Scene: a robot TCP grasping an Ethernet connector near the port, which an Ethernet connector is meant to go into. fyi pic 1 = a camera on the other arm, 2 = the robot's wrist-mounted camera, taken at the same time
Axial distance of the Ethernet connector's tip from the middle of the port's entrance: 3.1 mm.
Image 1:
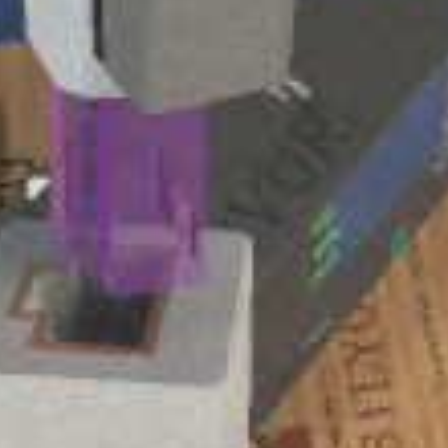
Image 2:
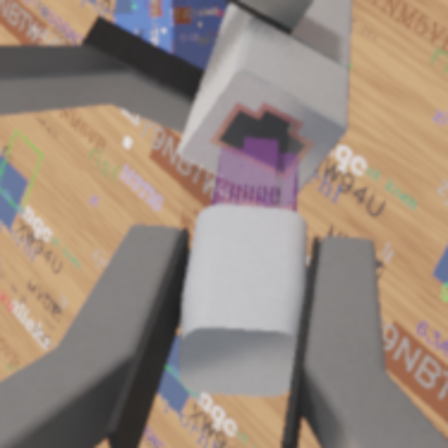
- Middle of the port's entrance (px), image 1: [107, 295]
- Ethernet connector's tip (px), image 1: [136, 252]
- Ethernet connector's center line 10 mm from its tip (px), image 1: [134, 123]
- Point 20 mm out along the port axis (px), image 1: [98, 39]
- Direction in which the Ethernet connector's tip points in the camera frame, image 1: [-0.02, 0.93, 0.36]
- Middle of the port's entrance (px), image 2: [262, 142]
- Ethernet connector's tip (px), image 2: [258, 166]
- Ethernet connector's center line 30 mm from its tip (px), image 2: [242, 334]
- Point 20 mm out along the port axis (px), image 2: [244, 234]
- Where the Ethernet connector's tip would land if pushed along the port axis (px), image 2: [260, 153]
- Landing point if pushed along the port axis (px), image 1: [137, 289]
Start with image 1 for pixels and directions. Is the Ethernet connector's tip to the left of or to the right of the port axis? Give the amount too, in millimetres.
Right, 2 mm
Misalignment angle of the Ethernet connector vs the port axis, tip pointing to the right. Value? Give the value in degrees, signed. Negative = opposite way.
0
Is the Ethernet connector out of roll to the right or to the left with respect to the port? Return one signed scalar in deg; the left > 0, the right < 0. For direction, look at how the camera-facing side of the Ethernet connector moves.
-24
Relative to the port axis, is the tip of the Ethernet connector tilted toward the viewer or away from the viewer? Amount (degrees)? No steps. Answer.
Toward, 4 deg
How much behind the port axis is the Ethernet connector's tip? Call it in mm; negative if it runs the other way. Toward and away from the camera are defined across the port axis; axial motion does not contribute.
1
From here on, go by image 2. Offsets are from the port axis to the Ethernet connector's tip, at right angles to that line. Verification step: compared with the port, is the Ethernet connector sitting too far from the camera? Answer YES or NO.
YES
